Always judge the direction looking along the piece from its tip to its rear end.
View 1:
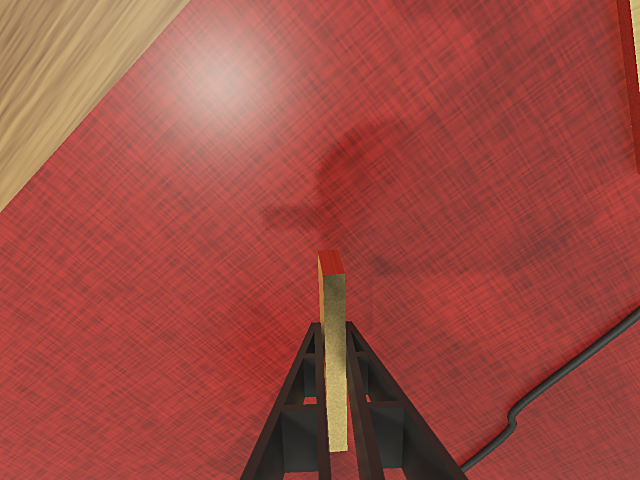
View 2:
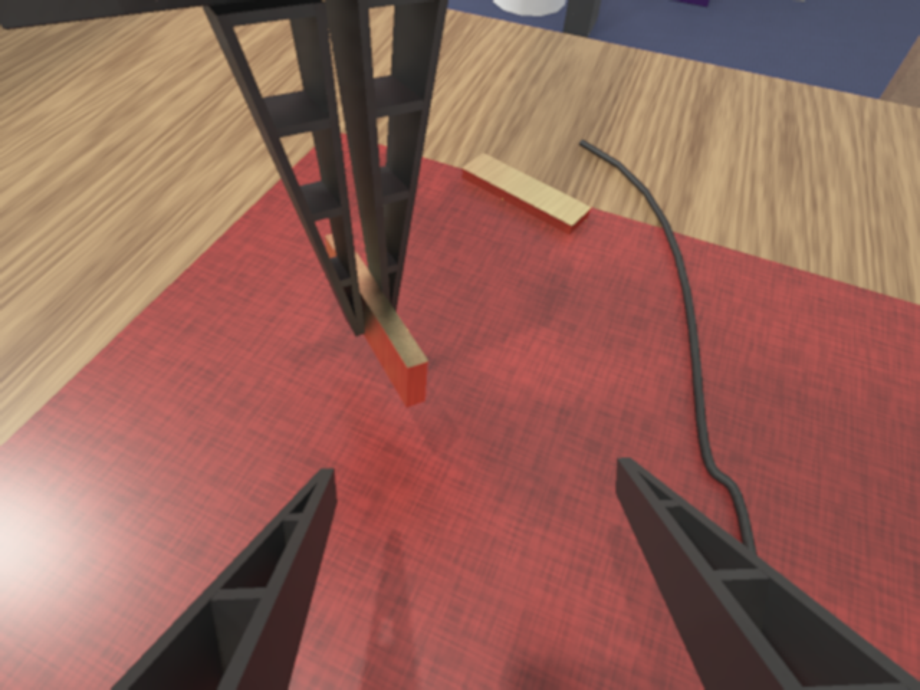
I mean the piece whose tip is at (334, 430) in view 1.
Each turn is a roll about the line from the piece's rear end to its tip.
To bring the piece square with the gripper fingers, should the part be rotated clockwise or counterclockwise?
Counterclockwise
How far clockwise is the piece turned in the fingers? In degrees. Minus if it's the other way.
+3.3
